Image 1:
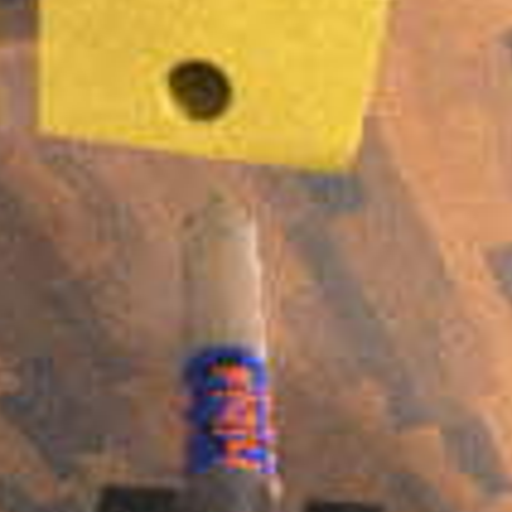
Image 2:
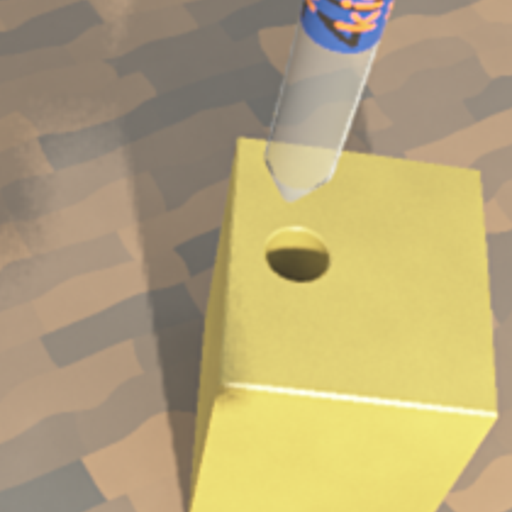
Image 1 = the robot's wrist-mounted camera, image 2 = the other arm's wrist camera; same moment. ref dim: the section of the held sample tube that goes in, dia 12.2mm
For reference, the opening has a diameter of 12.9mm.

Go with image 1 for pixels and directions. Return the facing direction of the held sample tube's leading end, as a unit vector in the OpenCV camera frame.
[-0.07, -0.62, 0.78]
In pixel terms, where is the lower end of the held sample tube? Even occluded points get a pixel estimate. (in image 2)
x=289, y=194
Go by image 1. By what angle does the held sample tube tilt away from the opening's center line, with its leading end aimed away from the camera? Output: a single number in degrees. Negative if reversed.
+1
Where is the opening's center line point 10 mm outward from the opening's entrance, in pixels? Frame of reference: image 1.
x=191, y=119
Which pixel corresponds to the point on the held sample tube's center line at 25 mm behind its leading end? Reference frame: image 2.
x=314, y=110
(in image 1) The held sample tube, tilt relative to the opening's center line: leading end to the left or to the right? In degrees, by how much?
6° left
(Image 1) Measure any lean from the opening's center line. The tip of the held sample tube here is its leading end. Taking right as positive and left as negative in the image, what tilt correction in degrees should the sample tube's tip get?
6°
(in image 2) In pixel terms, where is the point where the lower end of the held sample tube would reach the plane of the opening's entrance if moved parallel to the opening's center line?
x=269, y=277
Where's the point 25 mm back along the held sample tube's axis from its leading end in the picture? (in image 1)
x=220, y=285
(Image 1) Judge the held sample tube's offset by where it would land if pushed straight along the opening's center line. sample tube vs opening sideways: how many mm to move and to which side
6.6 mm, left
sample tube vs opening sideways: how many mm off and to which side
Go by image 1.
6.6 mm, right
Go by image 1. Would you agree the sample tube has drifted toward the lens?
No
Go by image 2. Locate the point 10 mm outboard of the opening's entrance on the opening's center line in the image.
x=306, y=223
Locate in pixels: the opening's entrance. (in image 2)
x=297, y=254
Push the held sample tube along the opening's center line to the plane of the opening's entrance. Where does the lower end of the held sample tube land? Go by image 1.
x=227, y=123
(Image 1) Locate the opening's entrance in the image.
x=196, y=92
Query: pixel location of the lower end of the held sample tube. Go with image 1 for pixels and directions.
x=216, y=198
